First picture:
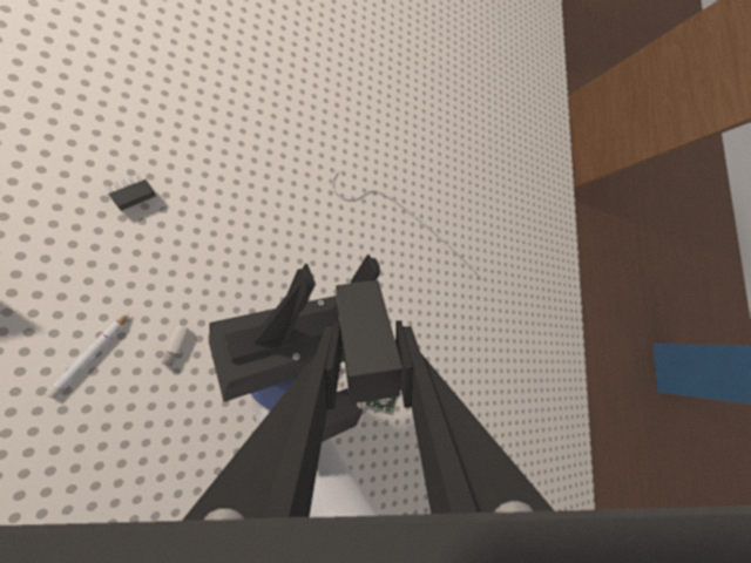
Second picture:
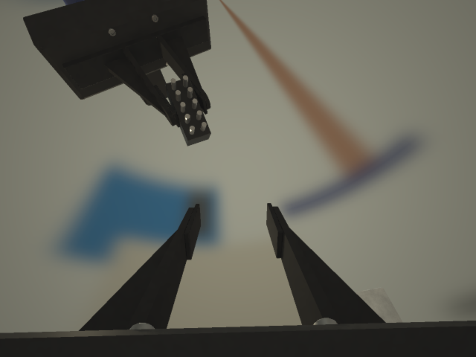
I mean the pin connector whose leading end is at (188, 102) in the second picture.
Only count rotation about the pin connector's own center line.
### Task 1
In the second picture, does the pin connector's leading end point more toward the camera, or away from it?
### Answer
toward
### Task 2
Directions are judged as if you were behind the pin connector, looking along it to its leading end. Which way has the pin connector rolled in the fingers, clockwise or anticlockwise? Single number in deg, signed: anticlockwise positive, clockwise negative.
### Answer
9
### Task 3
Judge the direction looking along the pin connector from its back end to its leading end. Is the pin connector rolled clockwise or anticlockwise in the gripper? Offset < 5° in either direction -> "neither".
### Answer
anticlockwise
